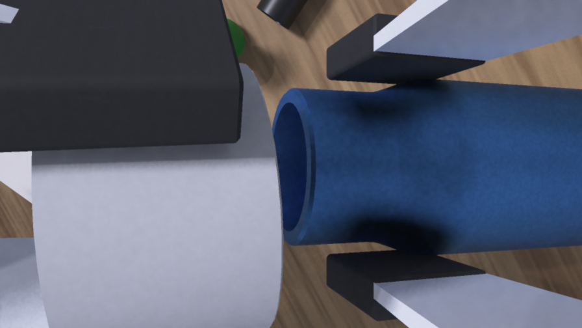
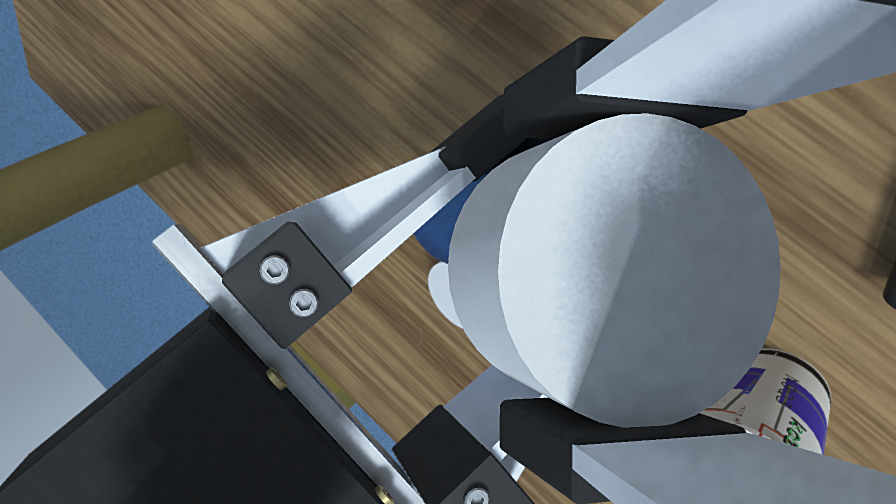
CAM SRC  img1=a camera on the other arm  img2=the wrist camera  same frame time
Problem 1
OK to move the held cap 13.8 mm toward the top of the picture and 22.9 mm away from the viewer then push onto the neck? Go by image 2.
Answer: No. Tilt the held cap's tail end 2.9 deg toward the bottom of the picture and 3.1 deg away from the viewer, pivoting on its leading end. Then make that move, and guide it straight on.
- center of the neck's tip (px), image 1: (286, 166)
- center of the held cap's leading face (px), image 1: (247, 194)
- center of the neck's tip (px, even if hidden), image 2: (637, 195)
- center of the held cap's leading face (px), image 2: (566, 266)
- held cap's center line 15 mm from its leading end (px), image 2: (607, 268)
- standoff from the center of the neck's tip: 14.2 mm
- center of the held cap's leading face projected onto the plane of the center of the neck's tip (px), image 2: (532, 261)
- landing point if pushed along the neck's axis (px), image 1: (327, 193)
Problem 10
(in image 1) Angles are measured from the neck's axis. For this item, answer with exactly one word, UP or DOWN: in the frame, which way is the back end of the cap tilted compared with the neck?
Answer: DOWN
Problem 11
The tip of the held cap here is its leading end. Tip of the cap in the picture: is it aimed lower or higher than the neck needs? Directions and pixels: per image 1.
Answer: higher
